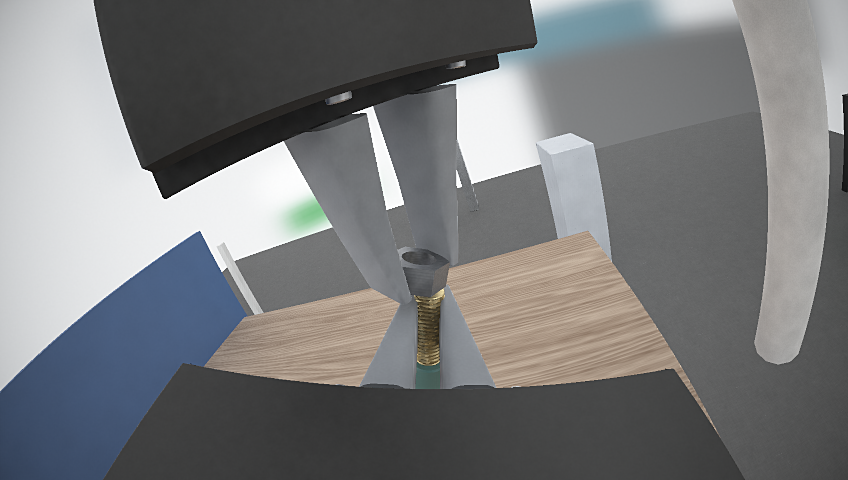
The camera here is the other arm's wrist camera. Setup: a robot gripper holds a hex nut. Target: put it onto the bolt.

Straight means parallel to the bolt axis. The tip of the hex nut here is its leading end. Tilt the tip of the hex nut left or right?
Right
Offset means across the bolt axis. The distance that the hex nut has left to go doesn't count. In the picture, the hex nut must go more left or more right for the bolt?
More right
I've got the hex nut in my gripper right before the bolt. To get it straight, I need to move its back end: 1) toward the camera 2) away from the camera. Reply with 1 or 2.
1
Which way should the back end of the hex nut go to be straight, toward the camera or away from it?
Toward the camera, by 7°.
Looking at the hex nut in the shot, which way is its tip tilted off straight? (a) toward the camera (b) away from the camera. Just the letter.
a
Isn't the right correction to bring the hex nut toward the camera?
No
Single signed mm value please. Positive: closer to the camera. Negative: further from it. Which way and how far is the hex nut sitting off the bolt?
1.4
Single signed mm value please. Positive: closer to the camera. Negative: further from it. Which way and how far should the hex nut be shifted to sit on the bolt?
-1.4
